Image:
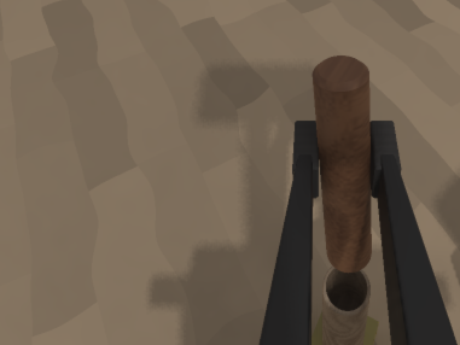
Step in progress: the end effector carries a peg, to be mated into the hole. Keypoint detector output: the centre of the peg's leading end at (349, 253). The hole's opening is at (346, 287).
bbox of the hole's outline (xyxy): [325, 264, 367, 311]
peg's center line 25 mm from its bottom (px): (346, 201)
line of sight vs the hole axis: 22°
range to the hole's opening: 19.7 cm
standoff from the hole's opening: 25 mm
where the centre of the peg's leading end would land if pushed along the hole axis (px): (346, 286)
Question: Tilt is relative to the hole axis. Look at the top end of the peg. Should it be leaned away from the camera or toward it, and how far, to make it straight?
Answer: Toward the camera, 8 degrees
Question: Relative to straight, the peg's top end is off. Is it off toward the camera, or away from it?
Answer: away
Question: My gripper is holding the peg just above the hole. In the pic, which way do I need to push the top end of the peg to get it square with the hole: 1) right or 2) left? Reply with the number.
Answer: 1
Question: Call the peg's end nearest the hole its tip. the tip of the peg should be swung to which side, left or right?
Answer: left
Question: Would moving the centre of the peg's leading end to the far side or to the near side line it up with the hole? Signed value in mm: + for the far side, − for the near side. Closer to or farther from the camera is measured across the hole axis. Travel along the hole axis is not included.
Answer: 0
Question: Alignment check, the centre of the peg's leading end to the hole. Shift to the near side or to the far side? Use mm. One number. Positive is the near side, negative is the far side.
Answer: 0
